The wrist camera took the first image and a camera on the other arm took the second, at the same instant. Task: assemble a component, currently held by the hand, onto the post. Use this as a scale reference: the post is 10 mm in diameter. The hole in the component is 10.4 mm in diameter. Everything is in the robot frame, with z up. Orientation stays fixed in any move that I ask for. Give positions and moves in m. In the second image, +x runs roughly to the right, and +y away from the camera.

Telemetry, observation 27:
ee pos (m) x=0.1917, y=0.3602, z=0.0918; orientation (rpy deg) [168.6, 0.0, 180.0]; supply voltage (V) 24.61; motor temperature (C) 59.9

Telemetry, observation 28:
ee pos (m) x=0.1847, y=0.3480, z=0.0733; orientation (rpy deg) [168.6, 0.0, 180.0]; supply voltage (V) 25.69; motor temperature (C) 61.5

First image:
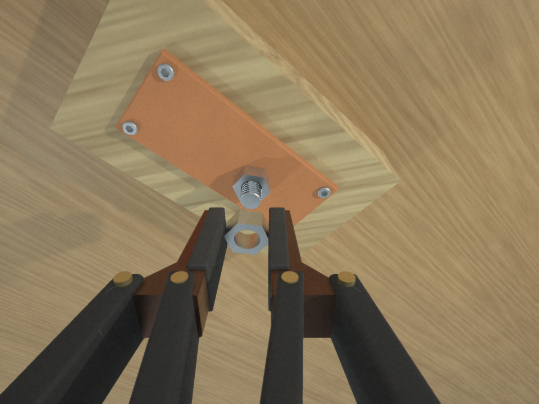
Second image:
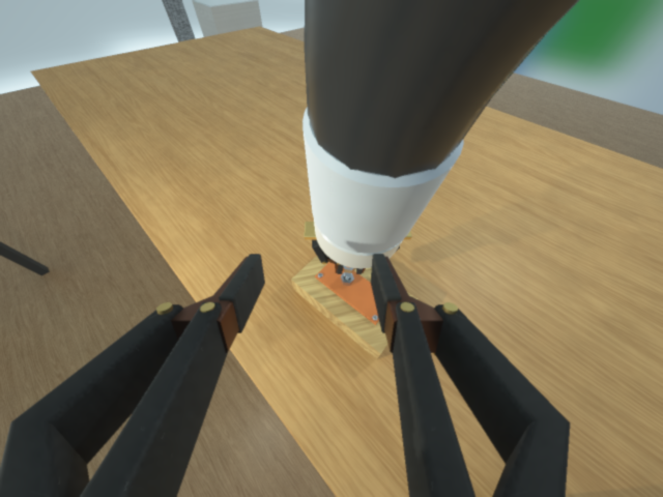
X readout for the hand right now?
0.1847 m
